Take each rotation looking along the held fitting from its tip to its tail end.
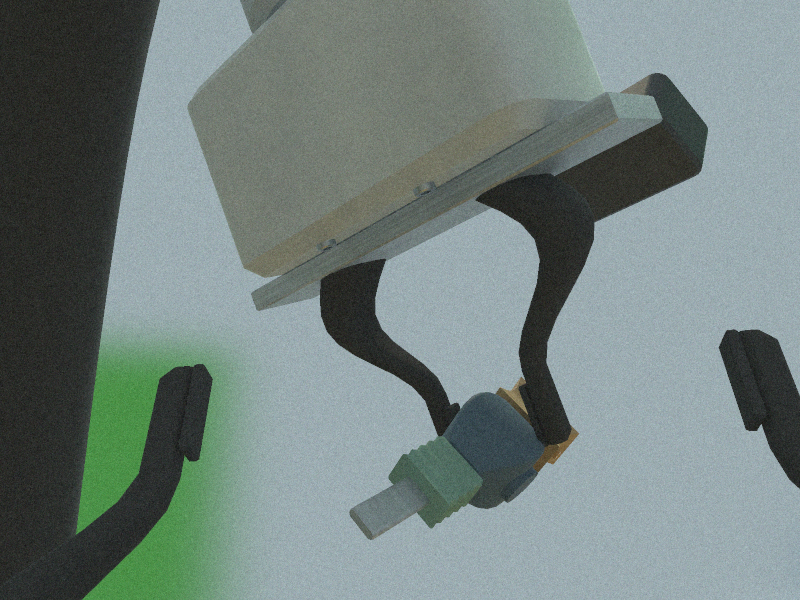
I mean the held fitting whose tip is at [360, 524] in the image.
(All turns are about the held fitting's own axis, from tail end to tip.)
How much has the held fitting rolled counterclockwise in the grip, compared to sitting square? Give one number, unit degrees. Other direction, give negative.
30
